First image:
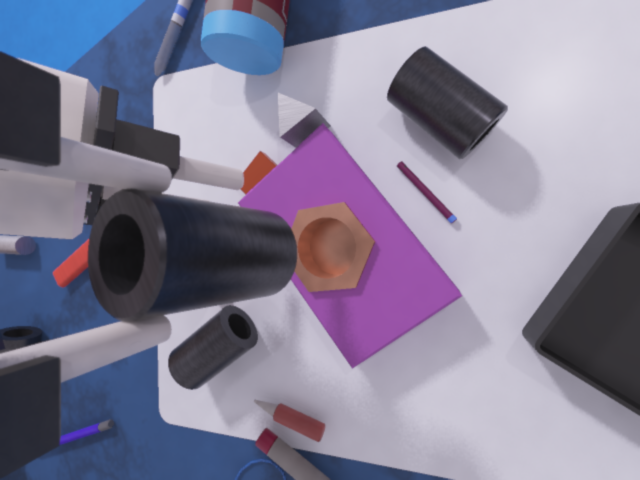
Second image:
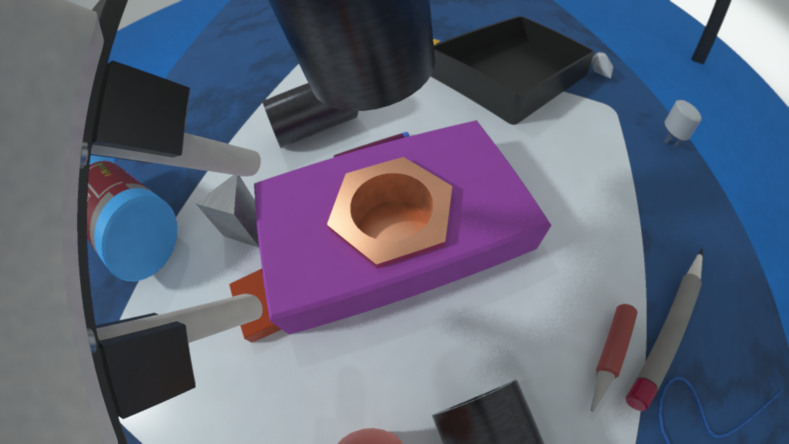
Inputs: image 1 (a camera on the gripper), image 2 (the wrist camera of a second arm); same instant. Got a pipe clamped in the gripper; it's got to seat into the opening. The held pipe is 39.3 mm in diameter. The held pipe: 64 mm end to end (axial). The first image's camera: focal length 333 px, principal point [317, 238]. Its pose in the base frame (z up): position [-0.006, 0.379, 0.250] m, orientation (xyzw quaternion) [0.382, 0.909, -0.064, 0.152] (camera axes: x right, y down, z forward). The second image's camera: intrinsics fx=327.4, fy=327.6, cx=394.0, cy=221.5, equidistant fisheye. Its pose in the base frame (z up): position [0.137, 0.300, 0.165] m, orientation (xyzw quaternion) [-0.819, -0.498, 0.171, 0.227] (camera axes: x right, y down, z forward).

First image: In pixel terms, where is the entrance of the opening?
[326, 247]
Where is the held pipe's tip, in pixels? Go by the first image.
[261, 253]
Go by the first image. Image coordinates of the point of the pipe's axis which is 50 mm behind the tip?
[163, 254]
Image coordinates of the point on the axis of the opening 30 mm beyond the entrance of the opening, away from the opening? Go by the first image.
[310, 249]
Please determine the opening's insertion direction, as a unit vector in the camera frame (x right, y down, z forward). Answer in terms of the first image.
[0.32, 0.00, 0.95]
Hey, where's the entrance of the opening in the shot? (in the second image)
[391, 204]
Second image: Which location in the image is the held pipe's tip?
[370, 65]
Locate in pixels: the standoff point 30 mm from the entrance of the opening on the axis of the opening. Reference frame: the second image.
[386, 163]
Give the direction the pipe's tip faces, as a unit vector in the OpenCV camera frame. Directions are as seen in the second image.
[0.15, 0.38, 0.91]
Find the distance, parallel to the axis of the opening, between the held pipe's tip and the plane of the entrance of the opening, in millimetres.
81 mm
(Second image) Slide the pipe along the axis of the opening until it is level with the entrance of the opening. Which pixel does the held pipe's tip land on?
[388, 213]
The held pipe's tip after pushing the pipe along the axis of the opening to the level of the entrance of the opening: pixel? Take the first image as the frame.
[318, 248]
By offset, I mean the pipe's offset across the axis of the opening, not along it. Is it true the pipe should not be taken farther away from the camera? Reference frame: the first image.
Yes
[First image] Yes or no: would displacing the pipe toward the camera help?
Yes
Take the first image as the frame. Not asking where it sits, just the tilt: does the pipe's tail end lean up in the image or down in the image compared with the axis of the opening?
Up
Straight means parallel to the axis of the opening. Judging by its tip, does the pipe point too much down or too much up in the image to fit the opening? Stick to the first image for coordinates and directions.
down
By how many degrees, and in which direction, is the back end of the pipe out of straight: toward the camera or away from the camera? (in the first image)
11°, away from the camera
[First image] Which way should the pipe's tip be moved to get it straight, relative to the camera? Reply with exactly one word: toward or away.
away
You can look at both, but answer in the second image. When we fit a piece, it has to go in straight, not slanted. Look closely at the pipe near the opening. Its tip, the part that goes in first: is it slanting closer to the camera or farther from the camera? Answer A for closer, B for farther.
B
